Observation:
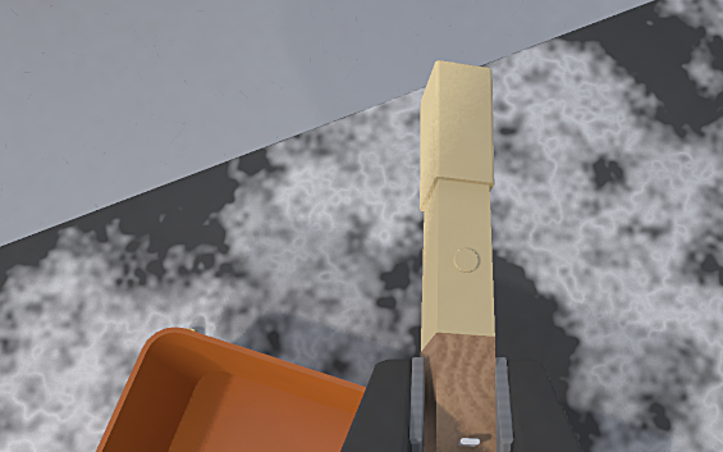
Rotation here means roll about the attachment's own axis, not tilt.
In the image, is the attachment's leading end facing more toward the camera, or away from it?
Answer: away
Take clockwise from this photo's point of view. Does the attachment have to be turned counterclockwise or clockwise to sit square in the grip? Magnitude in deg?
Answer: counterclockwise, 14°
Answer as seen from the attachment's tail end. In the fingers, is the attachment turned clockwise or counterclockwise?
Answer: clockwise
